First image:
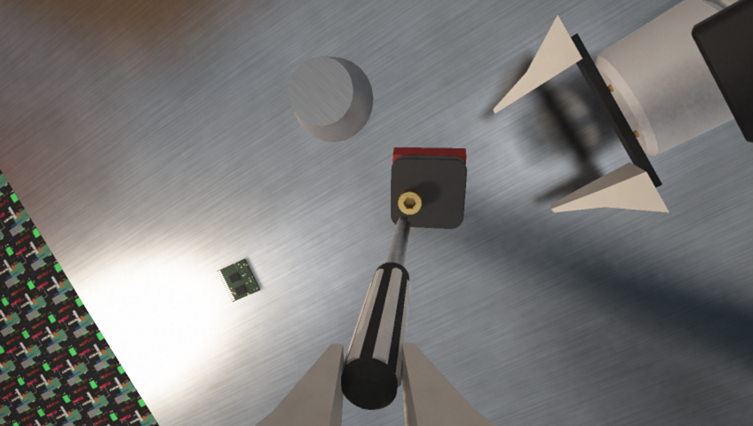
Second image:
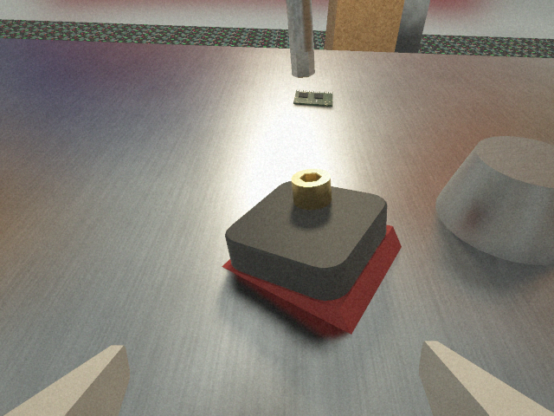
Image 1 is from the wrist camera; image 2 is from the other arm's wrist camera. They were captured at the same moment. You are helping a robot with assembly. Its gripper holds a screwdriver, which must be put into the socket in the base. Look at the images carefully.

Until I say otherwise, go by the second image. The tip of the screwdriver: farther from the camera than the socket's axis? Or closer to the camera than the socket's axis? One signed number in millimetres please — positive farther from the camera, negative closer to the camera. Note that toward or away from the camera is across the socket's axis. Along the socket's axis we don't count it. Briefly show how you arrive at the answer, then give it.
The second image: tip at (303, 75), socket at (310, 177)
The first image: tip at (404, 222), socket at (409, 203)
Let g be the gap along the axis, d the offset away from the second image's camera, and s the offset to the right in the second image
s ≈ 0.5 mm
In the second image it looks 42.6 mm out along the axis: 0.89 g + 0.45 d = 42.6
In the first image it looks -1.3 mm across the axis (right is positive): -0.77 d - 0.64 s = -1.3
Solving: g = 47.2 mm, d = 1.3 mm
Final answer: +1.3

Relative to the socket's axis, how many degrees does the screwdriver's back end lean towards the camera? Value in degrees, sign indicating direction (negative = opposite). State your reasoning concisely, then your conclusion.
If it were straight, the screwdriver would be seen about 77° from end-on
It's seen about 77° from end-on
Its back end leans 77 - 77 = 0°
Final answer: 0
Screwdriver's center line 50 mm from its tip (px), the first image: (398, 248)
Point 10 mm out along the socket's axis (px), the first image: (409, 206)
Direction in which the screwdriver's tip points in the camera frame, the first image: [0.14, -0.29, 0.95]
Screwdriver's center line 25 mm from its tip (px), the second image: (299, 8)
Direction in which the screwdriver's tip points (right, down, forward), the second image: [0.10, 0.84, 0.53]
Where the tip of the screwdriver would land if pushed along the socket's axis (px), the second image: (311, 175)
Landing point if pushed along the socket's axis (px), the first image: (408, 203)
